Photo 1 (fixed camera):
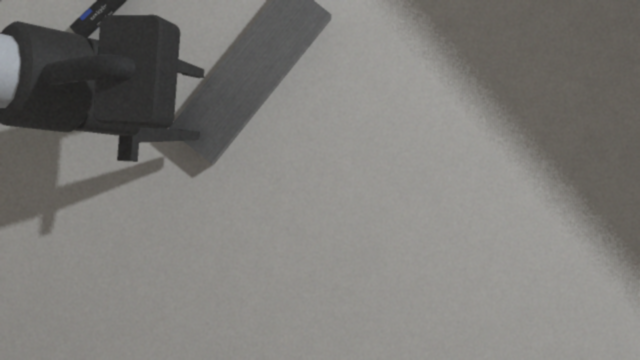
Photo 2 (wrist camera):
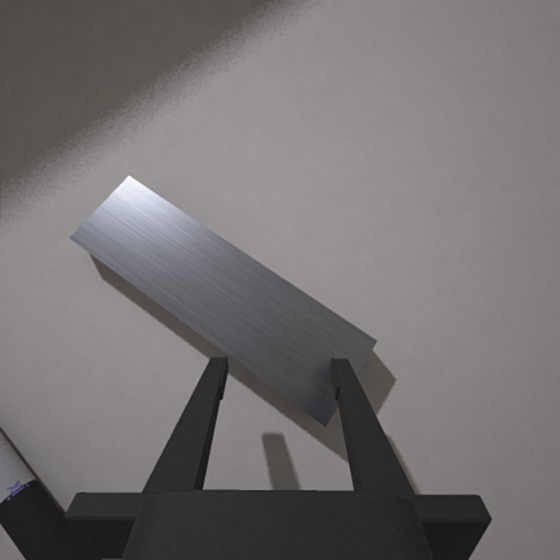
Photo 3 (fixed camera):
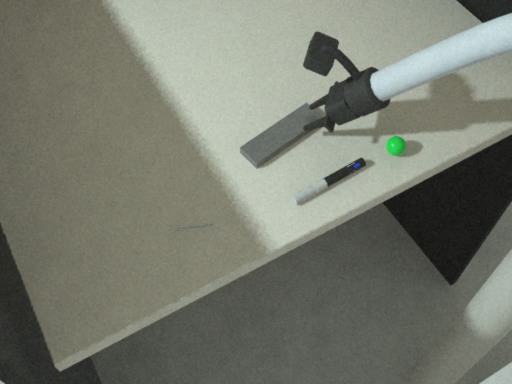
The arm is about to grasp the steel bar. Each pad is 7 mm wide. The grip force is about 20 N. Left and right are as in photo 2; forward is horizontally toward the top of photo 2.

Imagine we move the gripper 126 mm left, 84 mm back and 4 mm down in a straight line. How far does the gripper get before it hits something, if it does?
All the way
